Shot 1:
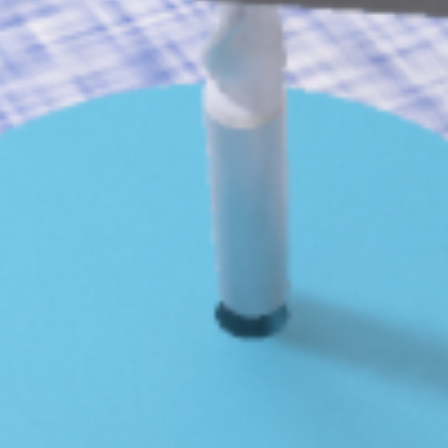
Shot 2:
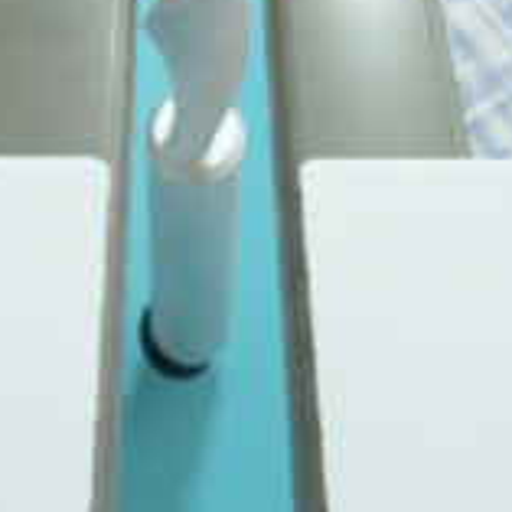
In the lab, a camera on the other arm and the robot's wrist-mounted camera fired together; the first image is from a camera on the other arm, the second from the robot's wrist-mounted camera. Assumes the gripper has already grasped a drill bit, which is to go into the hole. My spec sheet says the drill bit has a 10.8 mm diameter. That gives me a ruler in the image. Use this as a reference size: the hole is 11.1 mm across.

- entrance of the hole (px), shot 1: (251, 314)
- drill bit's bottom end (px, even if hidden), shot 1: (253, 290)
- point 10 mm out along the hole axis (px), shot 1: (252, 265)
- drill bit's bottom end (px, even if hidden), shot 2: (191, 322)
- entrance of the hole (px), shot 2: (178, 334)
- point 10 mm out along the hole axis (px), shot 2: (198, 302)
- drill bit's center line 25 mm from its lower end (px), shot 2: (193, 232)
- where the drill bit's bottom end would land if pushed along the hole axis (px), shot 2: (183, 336)
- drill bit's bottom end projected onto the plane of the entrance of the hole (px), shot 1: (253, 311)
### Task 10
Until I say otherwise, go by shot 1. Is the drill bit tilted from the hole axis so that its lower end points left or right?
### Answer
right
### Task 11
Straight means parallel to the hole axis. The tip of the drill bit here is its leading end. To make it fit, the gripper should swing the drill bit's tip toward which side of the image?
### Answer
Left
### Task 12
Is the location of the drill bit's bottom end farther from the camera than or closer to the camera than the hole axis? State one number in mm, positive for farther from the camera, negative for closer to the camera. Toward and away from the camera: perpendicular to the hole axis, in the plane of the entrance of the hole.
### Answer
0.7
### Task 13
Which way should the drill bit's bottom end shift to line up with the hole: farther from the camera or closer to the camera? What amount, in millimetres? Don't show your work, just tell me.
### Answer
0.7 mm closer
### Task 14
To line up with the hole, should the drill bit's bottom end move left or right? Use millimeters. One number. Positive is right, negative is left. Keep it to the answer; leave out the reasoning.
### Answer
-0.3
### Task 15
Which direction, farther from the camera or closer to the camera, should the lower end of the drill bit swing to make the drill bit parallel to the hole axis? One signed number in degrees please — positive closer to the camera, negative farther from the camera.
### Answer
15
